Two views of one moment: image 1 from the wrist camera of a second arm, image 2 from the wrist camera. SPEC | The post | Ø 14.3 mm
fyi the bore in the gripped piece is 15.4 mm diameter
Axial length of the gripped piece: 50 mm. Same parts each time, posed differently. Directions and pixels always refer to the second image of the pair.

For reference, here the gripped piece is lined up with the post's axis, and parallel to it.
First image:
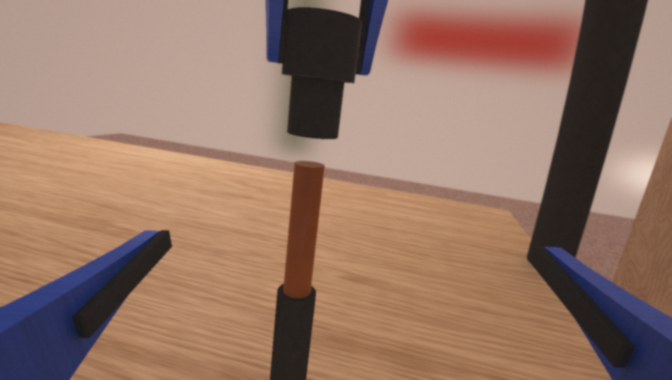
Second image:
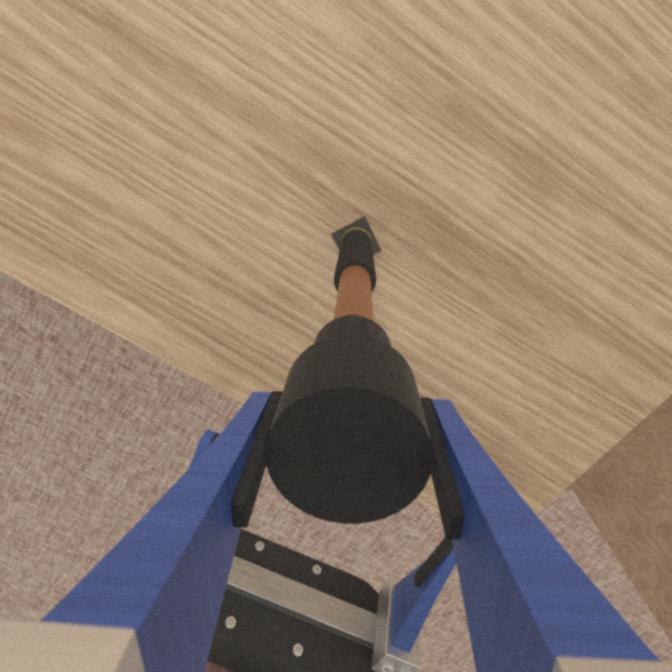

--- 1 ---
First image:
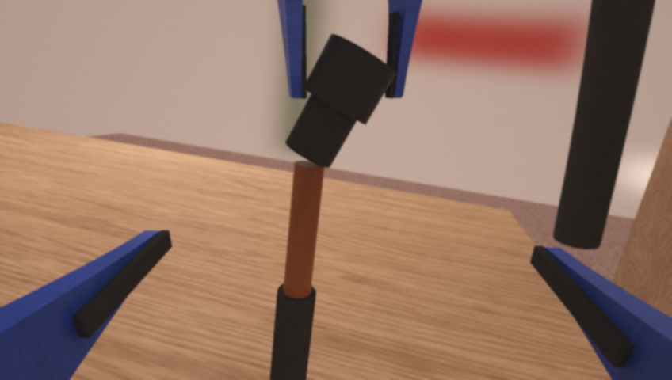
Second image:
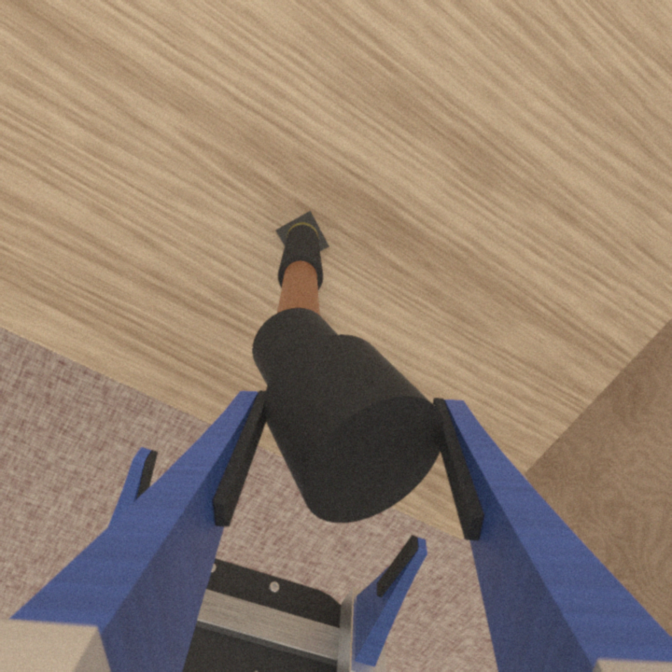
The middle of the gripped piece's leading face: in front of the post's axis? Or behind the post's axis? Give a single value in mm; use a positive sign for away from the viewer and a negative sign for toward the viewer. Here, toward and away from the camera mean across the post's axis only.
1.3
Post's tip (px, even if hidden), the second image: (297, 334)
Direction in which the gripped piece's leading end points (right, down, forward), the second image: [-0.43, -0.46, 0.78]
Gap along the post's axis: 4.6 mm
